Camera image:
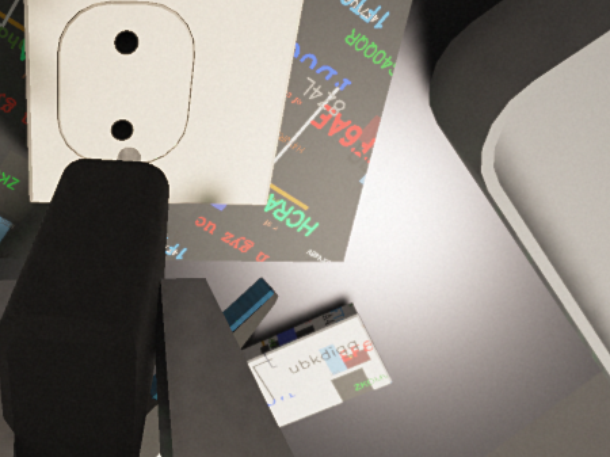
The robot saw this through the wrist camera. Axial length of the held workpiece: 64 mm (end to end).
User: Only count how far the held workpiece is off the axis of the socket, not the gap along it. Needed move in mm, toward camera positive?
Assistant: 11 mm
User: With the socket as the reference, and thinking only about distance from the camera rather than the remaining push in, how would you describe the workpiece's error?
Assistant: Further from the camera than the target
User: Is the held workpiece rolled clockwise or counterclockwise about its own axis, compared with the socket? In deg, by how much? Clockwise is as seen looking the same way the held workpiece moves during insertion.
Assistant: 1.7 degrees counterclockwise
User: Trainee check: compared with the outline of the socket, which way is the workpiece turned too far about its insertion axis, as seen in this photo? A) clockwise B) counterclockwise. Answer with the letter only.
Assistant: B
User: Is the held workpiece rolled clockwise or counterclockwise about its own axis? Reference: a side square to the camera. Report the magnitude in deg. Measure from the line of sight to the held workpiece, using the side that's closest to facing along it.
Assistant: 12.2 degrees counterclockwise
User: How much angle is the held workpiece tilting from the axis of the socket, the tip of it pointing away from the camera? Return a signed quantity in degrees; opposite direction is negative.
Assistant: +1.4
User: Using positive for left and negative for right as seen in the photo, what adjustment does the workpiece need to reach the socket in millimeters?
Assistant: -1 mm
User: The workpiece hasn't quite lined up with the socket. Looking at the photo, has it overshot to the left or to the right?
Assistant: It has overshot to the left.
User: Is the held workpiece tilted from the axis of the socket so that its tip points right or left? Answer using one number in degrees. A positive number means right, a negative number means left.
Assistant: +9.9
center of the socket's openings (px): (124, 87)
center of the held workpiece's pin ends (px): (128, 202)
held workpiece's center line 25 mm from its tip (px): (108, 275)
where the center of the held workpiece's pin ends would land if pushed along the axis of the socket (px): (123, 136)
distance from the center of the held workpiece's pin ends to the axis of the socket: 11 mm
